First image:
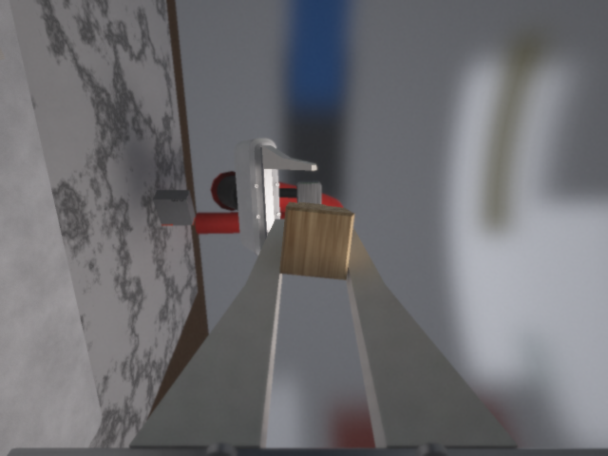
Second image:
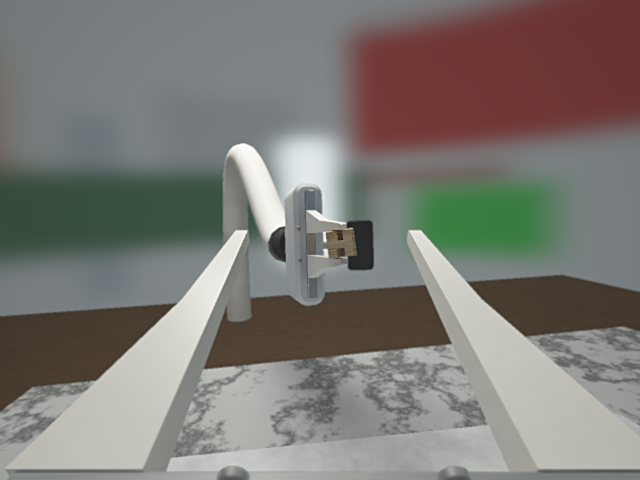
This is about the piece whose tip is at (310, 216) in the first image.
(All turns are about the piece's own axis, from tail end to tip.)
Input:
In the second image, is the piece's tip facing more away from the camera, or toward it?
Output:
toward

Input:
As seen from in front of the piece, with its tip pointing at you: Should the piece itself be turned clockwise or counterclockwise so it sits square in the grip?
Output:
clockwise

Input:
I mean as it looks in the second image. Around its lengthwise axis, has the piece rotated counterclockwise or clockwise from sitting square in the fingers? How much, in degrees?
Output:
6° counterclockwise

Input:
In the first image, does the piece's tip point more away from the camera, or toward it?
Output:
away

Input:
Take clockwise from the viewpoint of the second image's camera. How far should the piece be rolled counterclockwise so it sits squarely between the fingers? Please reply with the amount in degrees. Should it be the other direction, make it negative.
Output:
-6
